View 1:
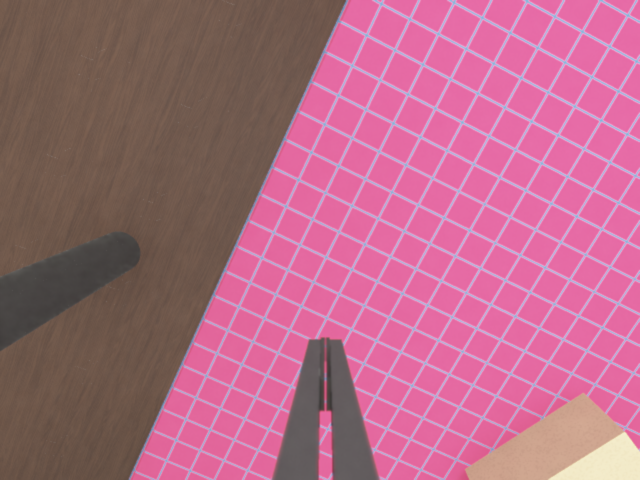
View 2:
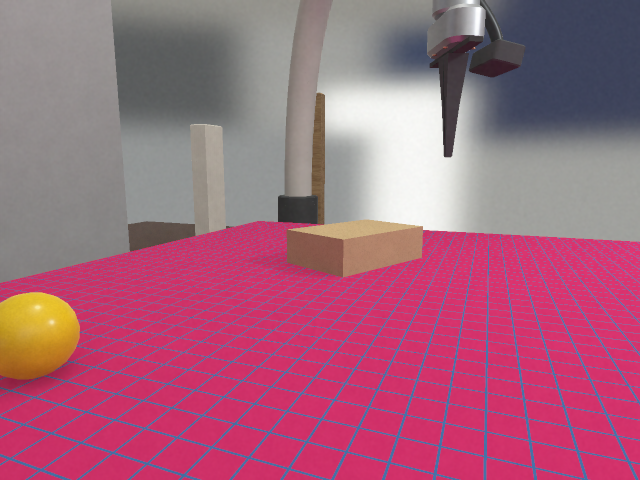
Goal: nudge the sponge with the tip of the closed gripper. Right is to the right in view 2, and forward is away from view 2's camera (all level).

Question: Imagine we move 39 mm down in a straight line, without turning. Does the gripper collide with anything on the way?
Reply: No.
